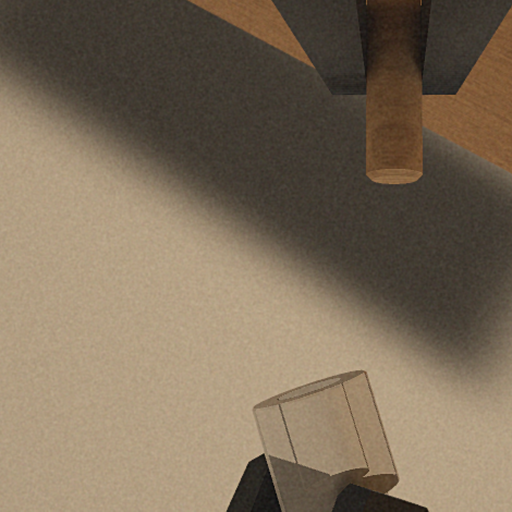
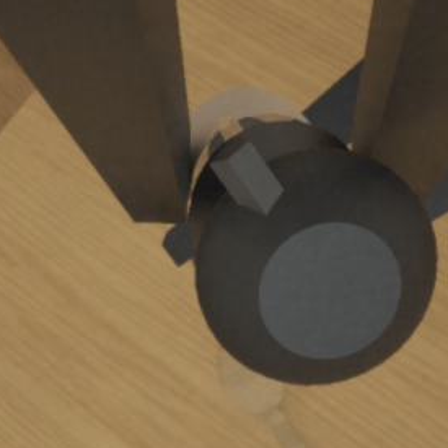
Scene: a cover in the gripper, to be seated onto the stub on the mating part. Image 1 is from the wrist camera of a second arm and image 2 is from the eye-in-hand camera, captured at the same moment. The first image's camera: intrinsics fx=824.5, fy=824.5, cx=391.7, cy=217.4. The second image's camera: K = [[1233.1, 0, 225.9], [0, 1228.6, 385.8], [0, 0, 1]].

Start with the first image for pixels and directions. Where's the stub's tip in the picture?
(394, 179)
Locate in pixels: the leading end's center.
(309, 388)
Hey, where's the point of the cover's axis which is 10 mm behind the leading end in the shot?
(330, 457)
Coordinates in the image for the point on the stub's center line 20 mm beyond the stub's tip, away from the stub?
(394, 308)
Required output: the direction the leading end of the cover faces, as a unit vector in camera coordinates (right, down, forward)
[-0.30, -0.95, 0.07]
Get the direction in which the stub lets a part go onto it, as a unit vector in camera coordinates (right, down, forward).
[0.00, -0.99, 0.14]
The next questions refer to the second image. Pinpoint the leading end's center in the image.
(245, 154)
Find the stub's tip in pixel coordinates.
(239, 263)
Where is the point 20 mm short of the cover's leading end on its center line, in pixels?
(272, 198)
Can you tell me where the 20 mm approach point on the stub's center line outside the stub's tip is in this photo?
(243, 269)
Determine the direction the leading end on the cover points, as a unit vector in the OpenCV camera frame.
[-0.14, -0.41, 0.90]
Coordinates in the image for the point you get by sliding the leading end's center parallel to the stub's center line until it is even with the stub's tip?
(238, 163)
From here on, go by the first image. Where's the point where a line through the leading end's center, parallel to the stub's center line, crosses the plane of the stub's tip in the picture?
(311, 169)
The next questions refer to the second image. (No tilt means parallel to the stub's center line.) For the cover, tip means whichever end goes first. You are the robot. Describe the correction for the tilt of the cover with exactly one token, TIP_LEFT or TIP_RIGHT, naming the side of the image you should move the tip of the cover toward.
TIP_RIGHT
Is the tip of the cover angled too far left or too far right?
Too far left
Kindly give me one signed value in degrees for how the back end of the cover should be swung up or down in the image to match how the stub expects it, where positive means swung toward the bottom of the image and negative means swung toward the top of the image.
-16°
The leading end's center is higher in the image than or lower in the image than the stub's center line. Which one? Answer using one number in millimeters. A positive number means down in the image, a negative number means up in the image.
-14.8
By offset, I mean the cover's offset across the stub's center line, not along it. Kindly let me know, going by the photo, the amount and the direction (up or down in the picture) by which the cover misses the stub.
Up, 14.8 mm
